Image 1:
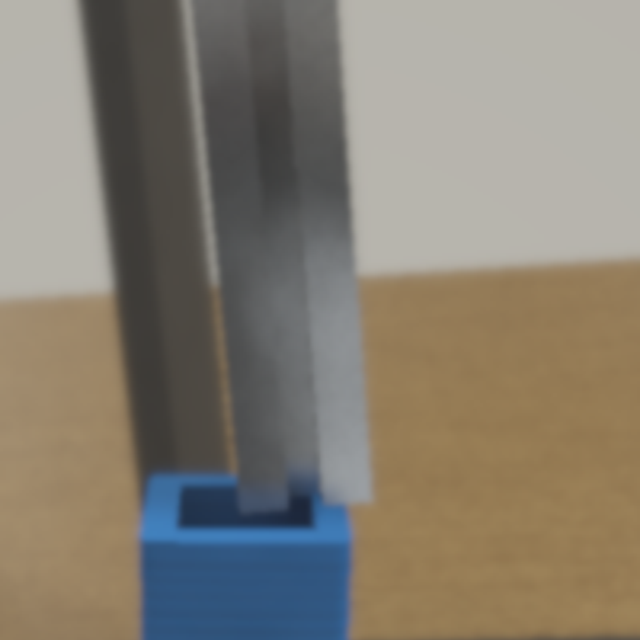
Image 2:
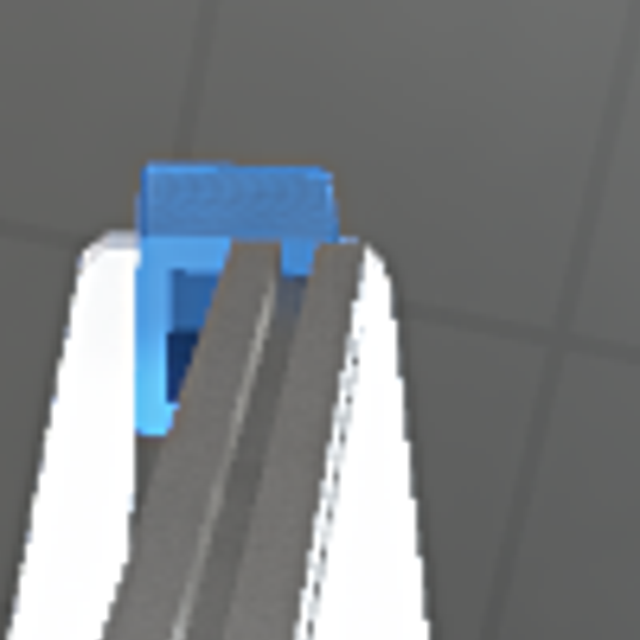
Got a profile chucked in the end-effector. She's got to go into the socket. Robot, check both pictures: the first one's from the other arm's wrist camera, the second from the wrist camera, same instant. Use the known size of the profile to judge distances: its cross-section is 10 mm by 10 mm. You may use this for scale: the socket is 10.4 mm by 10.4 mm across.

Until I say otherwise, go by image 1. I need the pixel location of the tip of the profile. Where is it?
(302,486)

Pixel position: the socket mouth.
(246,506)

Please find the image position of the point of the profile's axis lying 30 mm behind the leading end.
(269,87)

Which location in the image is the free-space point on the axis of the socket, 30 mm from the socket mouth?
(248,99)

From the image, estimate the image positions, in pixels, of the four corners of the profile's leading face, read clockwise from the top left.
(238,473), (361,461), (372,501), (239,513)

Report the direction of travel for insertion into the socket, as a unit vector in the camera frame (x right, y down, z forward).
[-0.01, 0.93, 0.37]

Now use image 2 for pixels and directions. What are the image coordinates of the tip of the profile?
(297,305)

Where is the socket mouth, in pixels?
(236,338)

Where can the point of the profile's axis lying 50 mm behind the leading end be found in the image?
(244,526)

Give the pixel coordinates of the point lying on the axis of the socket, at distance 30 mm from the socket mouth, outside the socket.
(243,465)

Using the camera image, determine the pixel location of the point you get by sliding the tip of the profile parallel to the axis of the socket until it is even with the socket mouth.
(297,303)

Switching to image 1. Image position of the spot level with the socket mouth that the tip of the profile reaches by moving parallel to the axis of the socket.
(302,494)

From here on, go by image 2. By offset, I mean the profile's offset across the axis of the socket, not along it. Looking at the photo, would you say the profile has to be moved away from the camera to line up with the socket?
Yes

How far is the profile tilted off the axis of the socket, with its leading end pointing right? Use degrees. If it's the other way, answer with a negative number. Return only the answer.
6

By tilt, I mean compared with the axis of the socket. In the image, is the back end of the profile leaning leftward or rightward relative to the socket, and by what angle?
Leftward, 6°

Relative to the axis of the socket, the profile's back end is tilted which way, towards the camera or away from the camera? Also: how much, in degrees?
Towards, 1 degree

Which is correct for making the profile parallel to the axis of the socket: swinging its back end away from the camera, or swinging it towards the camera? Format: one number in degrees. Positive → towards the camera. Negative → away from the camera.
-1
